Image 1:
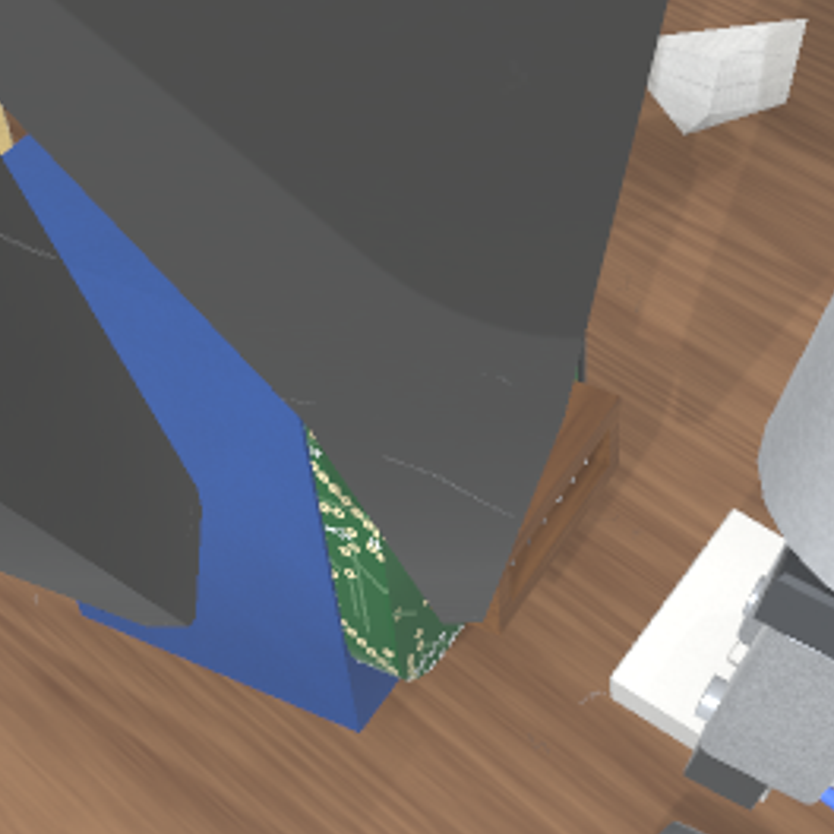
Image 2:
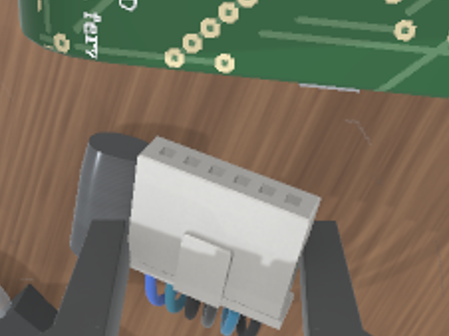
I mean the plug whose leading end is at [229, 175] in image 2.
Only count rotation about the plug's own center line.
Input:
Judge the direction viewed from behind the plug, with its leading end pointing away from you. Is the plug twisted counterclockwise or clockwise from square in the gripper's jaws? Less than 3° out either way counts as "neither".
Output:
Counterclockwise
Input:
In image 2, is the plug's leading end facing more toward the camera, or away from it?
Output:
Toward
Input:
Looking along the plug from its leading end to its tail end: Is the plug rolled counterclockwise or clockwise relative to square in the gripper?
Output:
Clockwise
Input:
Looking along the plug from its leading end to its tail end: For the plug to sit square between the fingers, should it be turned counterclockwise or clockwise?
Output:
Counterclockwise
